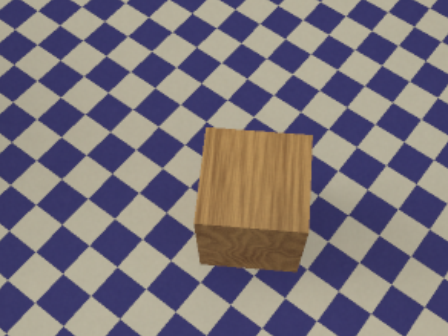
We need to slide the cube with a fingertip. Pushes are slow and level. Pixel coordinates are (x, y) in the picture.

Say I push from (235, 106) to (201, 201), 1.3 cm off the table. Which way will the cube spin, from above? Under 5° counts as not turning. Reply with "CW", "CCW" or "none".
CCW
